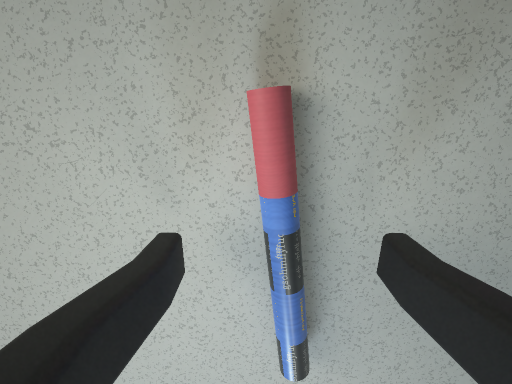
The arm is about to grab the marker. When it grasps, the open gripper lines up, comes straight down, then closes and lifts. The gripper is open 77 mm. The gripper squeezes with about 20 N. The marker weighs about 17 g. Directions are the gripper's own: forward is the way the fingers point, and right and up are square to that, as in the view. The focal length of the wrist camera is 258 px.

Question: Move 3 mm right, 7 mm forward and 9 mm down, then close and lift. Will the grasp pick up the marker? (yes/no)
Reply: no

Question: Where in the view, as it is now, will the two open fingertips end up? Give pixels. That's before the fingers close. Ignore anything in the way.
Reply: (197, 263) and (377, 263)
